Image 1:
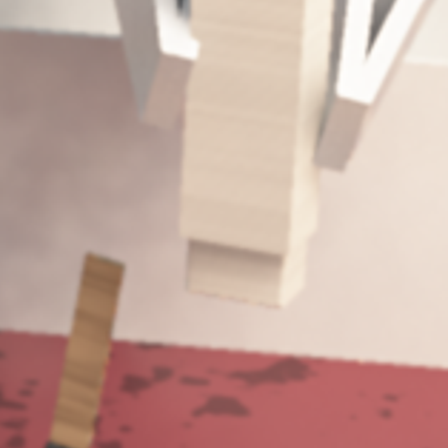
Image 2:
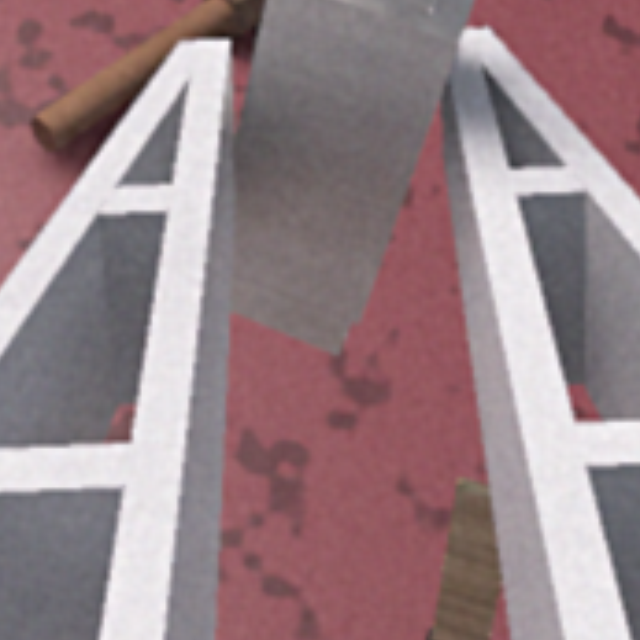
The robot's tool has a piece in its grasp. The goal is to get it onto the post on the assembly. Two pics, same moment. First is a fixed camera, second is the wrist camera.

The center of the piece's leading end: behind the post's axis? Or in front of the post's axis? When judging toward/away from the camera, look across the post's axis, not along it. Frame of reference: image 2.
behind
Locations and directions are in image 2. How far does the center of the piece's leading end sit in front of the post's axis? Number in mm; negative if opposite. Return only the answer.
-13
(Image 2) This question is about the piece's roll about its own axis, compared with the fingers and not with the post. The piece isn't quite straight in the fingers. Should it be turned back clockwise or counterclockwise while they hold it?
It should be turned back counterclockwise, 20 degrees.
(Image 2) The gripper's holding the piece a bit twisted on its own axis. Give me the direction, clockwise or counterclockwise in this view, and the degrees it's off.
Clockwise, 20°
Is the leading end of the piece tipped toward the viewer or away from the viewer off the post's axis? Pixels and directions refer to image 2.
away
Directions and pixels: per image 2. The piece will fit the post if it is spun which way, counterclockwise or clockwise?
counterclockwise
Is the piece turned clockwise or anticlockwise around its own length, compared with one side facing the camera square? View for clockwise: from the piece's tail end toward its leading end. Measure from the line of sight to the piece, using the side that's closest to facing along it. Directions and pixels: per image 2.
clockwise
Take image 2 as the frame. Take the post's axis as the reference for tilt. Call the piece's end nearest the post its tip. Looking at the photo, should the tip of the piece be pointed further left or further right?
It should be pointed further right.
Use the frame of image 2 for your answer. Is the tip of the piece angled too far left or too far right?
Too far left
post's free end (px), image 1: (105, 258)
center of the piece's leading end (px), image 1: (244, 289)
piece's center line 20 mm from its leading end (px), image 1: (253, 151)
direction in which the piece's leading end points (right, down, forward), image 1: [-0.02, 0.93, 0.37]
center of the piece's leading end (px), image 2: (287, 290)
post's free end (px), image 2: (488, 489)
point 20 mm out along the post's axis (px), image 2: (510, 368)
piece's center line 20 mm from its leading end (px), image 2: (322, 173)
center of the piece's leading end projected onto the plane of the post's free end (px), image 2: (286, 330)
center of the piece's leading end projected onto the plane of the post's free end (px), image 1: (235, 333)
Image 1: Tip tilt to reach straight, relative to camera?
3° away from the camera.
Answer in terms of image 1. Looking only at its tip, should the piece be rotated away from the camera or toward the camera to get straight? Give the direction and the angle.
Away from the camera, 3°
